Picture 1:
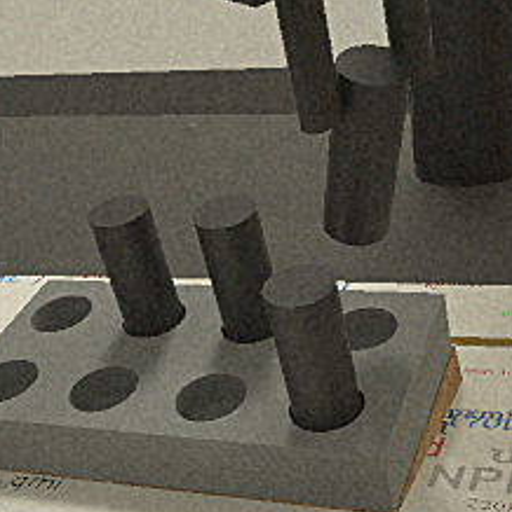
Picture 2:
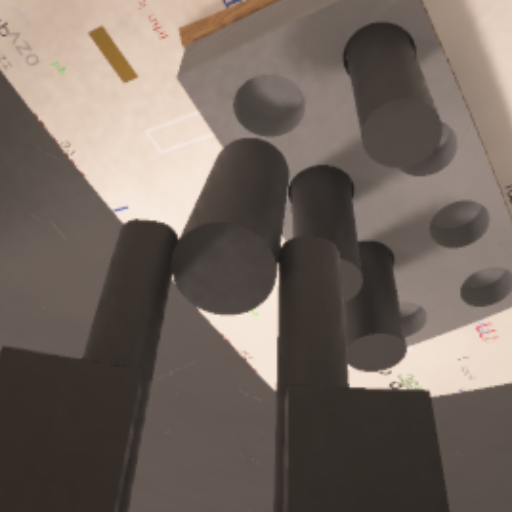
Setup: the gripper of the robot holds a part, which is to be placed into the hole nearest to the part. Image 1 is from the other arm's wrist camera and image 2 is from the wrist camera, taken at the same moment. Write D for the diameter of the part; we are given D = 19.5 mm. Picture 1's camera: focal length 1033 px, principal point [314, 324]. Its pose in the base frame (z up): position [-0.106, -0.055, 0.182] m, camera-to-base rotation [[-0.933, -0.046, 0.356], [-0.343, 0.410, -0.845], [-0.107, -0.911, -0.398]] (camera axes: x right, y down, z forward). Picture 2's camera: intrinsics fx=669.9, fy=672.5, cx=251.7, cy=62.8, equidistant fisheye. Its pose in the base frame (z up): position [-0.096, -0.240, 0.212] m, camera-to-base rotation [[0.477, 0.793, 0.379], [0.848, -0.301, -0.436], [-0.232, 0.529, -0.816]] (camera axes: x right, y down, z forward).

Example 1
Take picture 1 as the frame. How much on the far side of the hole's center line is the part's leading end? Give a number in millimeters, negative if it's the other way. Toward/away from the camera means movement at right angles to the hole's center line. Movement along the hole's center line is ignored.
1.9
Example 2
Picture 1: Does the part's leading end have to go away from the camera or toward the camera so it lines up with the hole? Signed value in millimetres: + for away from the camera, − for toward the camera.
-1.9
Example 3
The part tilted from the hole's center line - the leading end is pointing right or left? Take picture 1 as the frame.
left
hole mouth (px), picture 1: [362, 328]
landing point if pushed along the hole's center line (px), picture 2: [255, 103]
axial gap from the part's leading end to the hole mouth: 35.7 mm
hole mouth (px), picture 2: [269, 106]
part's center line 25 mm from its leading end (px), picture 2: [240, 212]
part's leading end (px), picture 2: [251, 174]
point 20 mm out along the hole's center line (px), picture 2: [268, 143]
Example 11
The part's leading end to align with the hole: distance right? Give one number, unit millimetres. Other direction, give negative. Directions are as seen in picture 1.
-3.7
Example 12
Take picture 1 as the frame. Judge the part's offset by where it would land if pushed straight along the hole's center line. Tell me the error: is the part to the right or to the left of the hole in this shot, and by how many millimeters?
To the right, 3.7 millimeters
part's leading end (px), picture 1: [355, 224]
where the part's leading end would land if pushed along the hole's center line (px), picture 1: [373, 322]
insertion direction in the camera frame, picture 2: [0.04, -0.45, 0.89]
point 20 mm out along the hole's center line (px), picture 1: [352, 274]
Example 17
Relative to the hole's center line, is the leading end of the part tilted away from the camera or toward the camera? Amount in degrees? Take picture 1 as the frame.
11° away
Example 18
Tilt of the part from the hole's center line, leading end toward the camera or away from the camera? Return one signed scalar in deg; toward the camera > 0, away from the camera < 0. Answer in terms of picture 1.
-11
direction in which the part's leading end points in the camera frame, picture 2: [0.09, -0.18, 0.98]
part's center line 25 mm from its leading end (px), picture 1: [363, 153]
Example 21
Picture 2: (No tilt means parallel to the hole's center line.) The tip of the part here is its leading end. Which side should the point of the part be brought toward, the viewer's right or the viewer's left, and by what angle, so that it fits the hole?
The viewer's left, 4°
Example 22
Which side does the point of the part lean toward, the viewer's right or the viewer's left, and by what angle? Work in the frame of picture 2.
The viewer's right, 4°
